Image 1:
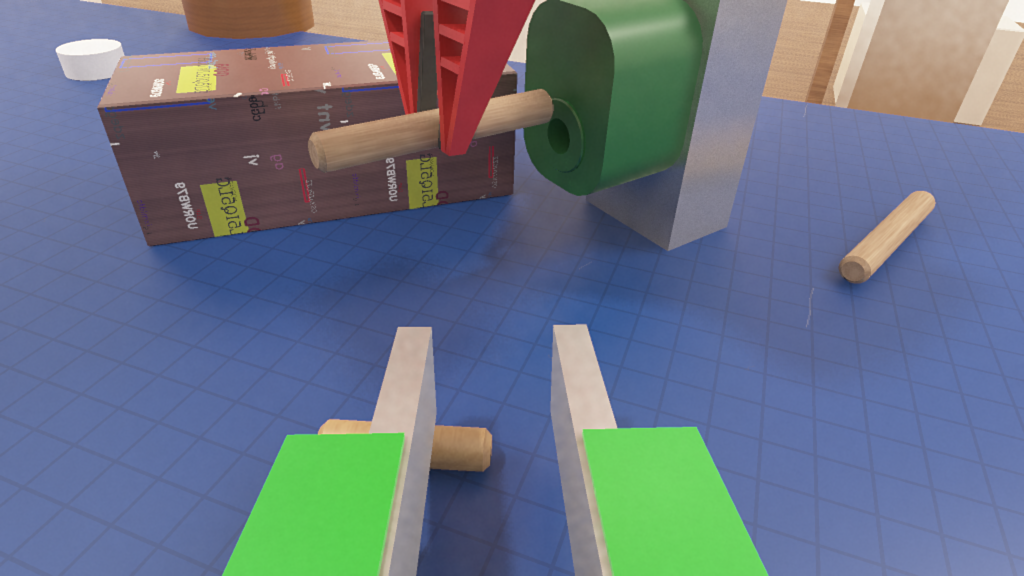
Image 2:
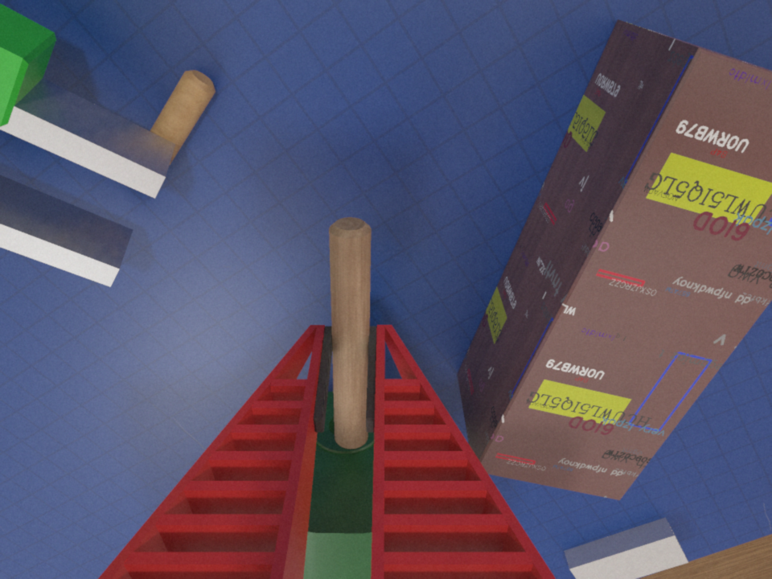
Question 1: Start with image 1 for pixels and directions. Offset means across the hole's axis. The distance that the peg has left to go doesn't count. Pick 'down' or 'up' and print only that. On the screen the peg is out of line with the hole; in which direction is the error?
up
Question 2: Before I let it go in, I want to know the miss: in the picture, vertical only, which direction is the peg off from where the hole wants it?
Up
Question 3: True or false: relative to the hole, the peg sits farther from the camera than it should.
False
